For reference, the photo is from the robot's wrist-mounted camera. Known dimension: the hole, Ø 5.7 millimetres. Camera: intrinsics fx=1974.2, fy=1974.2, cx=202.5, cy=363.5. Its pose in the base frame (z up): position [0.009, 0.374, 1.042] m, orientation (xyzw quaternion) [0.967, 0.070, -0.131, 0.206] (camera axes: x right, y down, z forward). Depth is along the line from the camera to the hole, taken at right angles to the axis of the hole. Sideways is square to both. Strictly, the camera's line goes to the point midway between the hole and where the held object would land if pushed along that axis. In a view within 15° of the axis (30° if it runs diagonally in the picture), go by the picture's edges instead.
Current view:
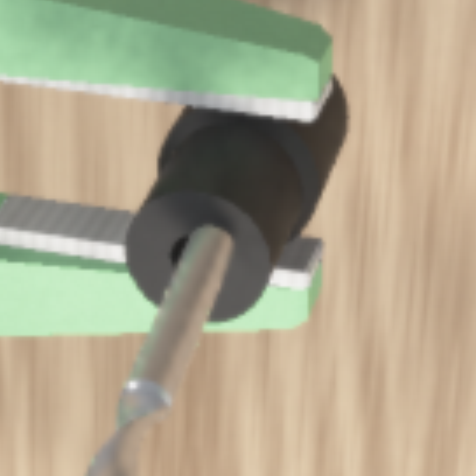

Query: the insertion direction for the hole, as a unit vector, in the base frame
[-0.05, 0.14, -0.99]
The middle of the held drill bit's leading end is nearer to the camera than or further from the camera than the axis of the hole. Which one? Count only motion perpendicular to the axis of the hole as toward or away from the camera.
Nearer
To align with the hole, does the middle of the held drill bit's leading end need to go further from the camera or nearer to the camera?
Further
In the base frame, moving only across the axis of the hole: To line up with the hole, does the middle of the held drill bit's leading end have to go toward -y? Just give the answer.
Yes
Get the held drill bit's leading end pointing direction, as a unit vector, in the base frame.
[-0.08, 0.19, -0.98]
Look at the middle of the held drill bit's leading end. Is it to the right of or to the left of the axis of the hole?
Right
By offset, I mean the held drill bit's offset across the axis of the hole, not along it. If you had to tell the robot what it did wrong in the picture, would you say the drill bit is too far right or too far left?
I'd say it's too far right.
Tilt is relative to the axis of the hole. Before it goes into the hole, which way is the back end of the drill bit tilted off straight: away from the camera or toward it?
The back end is tilted 2° away from the camera.
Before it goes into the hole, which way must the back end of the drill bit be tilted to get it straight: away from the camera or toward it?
The back end must be tilted 2° toward the camera.
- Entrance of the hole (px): [197, 259]
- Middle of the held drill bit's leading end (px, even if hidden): [212, 244]
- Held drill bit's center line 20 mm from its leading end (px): [166, 352]
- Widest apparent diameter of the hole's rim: 55 px
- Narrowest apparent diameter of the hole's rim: 46 px
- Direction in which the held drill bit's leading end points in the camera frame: [0.22, -0.56, 0.80]
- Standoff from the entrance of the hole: 2.5 mm
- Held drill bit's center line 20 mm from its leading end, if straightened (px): [162, 343]
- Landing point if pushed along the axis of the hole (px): [217, 232]
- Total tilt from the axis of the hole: 3 degrees
